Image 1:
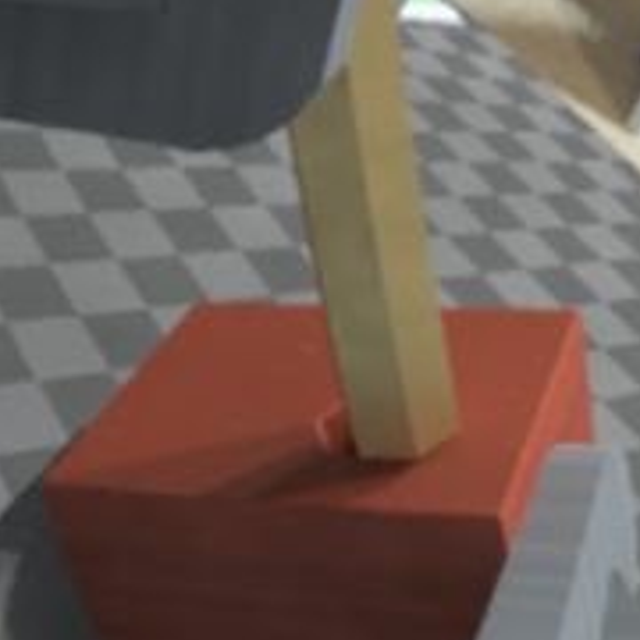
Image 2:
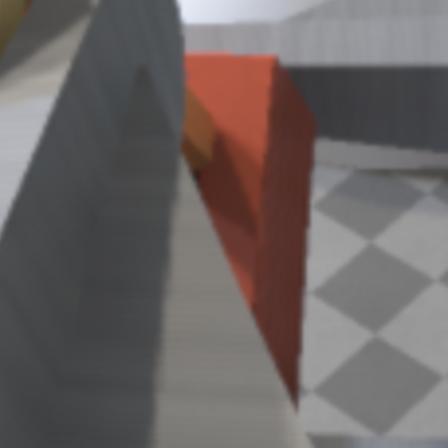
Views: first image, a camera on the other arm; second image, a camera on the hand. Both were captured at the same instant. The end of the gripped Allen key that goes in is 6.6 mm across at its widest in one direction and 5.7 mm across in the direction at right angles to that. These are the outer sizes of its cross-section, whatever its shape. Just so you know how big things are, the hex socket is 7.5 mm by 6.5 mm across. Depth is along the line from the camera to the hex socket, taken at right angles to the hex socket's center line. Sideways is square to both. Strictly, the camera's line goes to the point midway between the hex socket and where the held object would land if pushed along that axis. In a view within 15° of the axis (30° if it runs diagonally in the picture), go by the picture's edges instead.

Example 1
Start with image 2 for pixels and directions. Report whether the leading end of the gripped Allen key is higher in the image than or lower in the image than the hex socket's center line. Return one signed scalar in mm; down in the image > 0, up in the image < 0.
-2.0
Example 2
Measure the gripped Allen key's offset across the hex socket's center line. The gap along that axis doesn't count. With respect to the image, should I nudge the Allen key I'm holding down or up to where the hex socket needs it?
down
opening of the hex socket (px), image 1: (379, 420)
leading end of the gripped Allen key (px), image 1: (404, 433)
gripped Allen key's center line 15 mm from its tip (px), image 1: (357, 182)
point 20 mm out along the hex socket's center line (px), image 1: (320, 81)
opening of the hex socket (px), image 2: (156, 166)
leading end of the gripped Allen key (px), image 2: (177, 141)
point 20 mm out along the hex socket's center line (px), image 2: (61, 73)
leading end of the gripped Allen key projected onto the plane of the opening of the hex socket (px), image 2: (177, 141)
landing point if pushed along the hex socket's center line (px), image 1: (405, 436)
